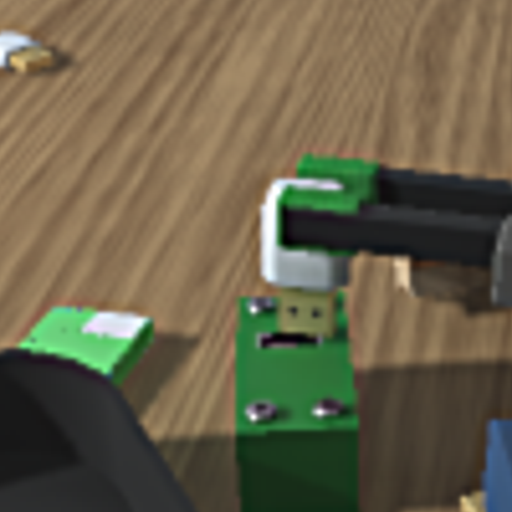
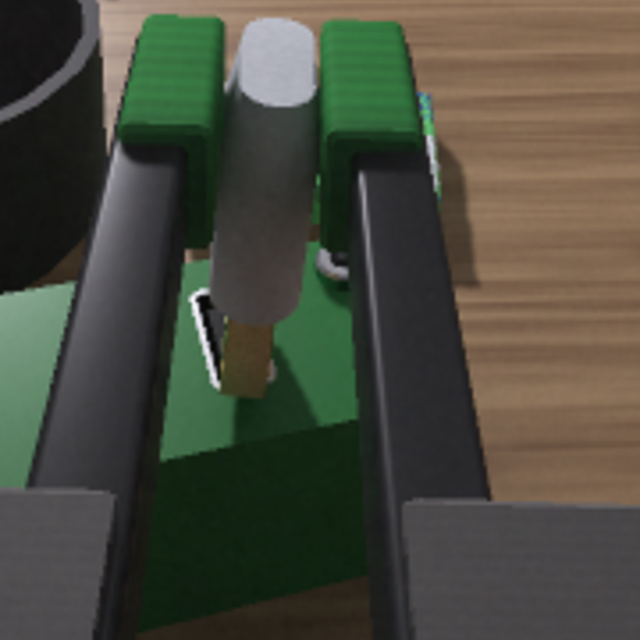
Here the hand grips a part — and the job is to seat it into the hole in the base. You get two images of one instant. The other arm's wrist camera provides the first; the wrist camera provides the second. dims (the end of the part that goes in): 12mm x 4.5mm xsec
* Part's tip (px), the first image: [307, 330]
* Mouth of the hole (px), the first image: [289, 339]
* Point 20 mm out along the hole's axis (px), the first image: [285, 259]
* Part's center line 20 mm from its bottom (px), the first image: [307, 246]
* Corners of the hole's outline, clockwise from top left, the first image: [260, 334], [318, 332], [319, 344], [260, 347]
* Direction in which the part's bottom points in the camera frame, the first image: [0.03, 0.86, 0.50]
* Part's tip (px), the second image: [244, 348]
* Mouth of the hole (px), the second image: [231, 334]
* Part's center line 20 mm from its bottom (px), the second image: [263, 187]
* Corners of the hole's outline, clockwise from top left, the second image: [194, 295], [242, 287], [272, 377], [219, 388]
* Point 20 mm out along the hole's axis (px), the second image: [232, 175]
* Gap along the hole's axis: 2 mm
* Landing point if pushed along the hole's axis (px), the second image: [244, 363]
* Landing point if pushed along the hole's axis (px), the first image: [307, 337]
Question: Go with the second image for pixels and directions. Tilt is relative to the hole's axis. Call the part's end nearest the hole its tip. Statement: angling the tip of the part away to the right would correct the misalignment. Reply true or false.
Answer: true
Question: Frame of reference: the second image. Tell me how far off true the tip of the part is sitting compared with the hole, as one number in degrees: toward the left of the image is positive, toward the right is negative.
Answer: 5°
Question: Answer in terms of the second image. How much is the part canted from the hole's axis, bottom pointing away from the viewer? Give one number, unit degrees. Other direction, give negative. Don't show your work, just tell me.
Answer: 1
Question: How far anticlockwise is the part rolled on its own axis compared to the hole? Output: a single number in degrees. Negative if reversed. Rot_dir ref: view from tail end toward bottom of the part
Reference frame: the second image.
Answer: -16
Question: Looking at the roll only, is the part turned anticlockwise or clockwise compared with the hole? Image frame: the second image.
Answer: Clockwise
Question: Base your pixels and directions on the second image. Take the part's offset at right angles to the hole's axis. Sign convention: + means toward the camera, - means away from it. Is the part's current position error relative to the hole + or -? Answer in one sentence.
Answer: The error is +.
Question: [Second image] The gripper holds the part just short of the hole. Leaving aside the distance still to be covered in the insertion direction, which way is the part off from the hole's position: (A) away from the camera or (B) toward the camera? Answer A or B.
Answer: B
